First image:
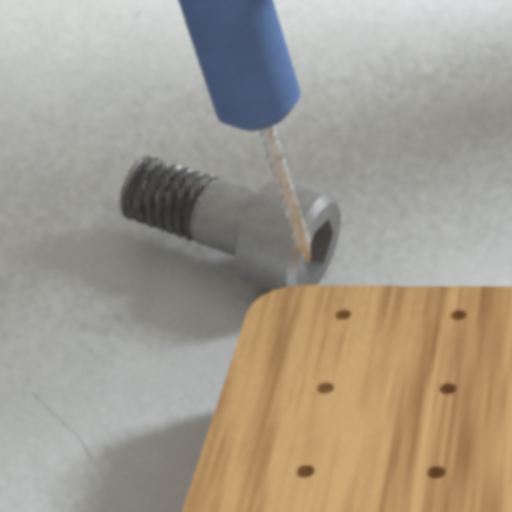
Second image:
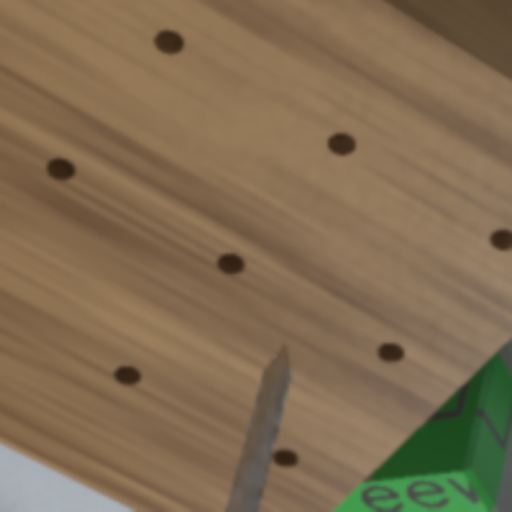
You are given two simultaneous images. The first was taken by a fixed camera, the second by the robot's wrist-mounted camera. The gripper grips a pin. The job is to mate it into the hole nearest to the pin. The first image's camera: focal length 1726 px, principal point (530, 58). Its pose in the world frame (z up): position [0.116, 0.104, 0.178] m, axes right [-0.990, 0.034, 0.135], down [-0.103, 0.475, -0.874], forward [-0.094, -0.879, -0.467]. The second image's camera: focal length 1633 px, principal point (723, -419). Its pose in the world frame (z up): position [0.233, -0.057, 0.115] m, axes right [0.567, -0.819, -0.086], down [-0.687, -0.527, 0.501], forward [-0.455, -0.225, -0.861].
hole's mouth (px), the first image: (325, 388)
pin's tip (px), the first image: (308, 262)
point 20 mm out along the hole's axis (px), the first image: (312, 270)
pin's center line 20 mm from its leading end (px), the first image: (269, 139)
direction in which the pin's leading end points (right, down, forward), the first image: [0.19, 0.85, 0.49]
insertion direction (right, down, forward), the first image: [0.03, 0.89, 0.46]
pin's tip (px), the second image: (285, 345)
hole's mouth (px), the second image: (341, 144)
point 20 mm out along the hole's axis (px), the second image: (289, 333)
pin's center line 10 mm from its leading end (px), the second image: (258, 448)
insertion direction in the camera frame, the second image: [-0.02, -0.39, 0.92]
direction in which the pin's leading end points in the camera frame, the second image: [-0.08, -0.24, 0.97]
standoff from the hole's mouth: 21 mm
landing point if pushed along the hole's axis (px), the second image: (341, 140)
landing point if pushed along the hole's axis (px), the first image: (322, 388)

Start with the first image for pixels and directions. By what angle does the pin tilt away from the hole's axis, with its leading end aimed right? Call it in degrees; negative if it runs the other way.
+9

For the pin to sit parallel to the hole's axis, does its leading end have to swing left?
yes

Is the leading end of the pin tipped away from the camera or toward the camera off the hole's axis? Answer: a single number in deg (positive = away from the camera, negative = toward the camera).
+1
